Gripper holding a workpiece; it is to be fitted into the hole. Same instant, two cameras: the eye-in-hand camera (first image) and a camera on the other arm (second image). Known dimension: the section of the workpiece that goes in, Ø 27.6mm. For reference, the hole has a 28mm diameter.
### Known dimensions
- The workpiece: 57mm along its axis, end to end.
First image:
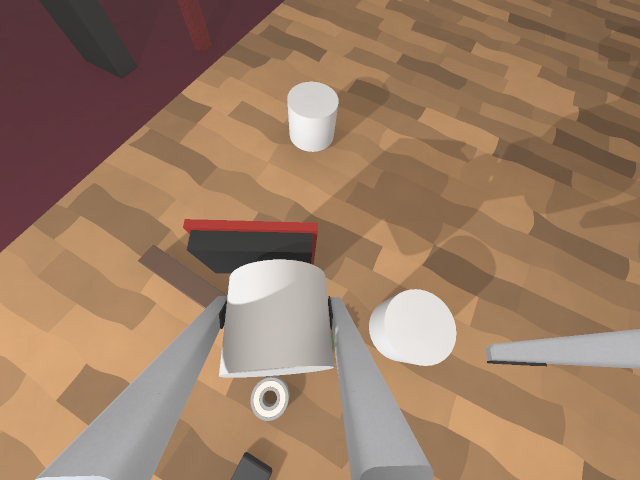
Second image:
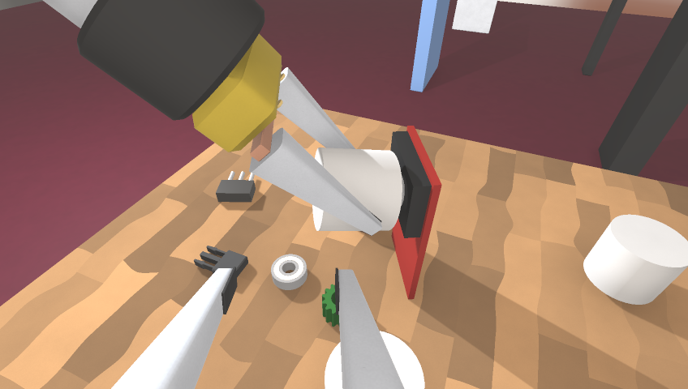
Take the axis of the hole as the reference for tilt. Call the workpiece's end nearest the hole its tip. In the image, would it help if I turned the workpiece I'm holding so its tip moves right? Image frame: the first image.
Yes
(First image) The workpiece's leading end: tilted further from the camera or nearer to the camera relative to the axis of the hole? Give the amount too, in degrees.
Further, 9 degrees
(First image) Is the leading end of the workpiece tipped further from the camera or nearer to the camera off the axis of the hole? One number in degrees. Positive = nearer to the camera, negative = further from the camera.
-9
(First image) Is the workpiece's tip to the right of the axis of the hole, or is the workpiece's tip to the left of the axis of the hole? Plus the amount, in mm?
0 mm
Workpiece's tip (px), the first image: (279,268)
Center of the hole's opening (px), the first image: (279,263)
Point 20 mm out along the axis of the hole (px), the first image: (277,295)
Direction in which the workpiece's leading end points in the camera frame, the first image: [-0.08, -0.87, 0.49]
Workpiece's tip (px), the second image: (397,190)
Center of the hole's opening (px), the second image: (402,192)
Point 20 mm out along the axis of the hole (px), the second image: (374,193)
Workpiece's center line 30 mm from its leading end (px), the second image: (356,190)
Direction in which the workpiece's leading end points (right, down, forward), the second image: [0.98, 0.01, 0.22]
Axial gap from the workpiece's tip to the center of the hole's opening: 4 mm
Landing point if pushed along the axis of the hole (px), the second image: (402,190)
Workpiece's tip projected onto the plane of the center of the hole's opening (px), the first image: (279,262)
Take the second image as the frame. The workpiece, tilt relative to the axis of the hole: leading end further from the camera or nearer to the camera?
Further
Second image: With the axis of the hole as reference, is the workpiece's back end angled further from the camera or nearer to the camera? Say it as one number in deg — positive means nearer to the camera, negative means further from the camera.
8
